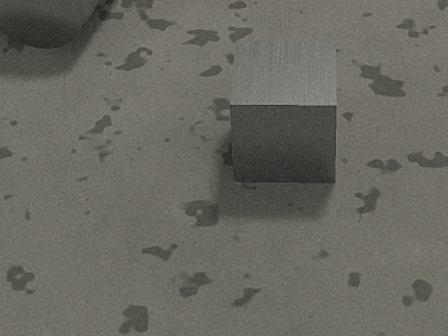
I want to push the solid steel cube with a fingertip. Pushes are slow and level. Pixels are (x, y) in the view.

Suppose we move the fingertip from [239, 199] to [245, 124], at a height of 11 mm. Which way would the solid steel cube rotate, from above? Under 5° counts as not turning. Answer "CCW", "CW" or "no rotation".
CW
